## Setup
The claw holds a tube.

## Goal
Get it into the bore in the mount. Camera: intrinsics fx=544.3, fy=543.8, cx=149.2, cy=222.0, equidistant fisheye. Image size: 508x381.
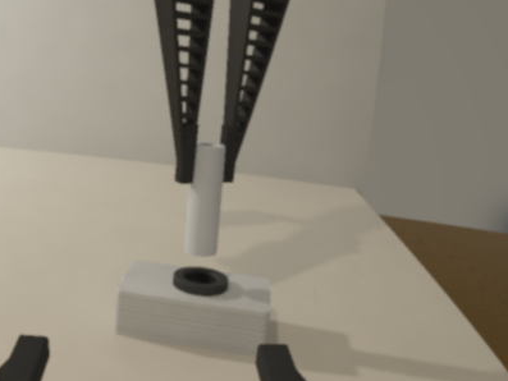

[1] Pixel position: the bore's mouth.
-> (201,276)

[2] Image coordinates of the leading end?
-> (200,251)

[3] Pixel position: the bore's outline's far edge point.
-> (201,270)

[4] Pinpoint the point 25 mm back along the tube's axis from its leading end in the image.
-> (203,209)

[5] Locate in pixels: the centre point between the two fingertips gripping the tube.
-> (204,181)

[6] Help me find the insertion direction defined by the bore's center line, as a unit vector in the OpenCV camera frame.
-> [-0.08, 0.96, 0.28]

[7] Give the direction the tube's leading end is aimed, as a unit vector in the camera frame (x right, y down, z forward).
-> [-0.05, 0.96, 0.26]

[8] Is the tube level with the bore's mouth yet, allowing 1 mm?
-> No

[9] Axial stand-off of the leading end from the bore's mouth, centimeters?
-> 1.38 cm

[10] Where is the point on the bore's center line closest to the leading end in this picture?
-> (204,253)

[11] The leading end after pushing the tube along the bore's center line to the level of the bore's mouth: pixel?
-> (198,273)

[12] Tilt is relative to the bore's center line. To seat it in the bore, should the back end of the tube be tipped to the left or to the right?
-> right

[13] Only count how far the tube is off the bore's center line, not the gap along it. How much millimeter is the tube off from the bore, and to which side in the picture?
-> 2.0 mm to the left

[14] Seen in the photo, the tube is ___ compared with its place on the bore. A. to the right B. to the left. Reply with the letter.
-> B
